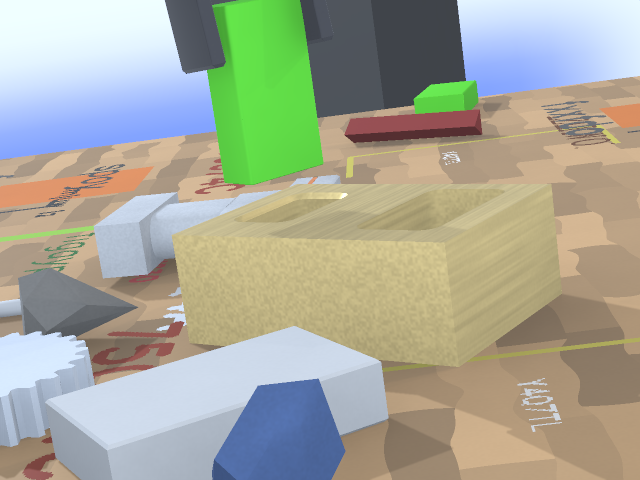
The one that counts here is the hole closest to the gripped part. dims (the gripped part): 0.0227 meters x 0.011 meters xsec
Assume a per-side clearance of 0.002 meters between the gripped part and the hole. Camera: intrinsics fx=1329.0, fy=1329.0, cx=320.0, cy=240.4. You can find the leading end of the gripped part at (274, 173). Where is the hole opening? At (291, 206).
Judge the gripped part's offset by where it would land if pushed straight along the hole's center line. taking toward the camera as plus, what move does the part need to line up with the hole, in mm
-9 mm

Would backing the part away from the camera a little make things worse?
No
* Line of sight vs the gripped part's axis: 80 degrees
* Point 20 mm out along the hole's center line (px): (280, 126)

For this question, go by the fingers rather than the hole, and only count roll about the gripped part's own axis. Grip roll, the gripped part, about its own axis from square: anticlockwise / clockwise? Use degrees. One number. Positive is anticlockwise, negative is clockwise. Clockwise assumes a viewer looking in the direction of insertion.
16

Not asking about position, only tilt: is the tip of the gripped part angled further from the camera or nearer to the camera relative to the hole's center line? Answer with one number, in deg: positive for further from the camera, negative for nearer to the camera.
0
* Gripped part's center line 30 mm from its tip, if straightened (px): (256, 47)
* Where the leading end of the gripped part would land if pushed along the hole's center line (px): (280, 216)

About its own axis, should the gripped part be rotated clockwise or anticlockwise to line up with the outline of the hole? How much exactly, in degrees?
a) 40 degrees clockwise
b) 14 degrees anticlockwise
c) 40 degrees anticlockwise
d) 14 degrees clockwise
b

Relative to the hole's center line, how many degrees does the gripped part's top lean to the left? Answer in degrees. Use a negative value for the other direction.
0

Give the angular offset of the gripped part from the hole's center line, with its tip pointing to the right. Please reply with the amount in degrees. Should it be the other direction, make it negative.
0
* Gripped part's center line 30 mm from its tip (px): (255, 47)
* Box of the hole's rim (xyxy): [234, 193, 347, 221]

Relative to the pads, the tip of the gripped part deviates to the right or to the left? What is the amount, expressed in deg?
Left, 3 degrees

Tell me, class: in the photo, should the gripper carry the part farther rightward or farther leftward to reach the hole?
It should carry it farther rightward.

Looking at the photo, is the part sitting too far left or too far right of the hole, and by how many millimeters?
Too far left, 3 mm
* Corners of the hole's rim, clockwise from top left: (234, 220), (298, 193), (347, 194), (284, 221)
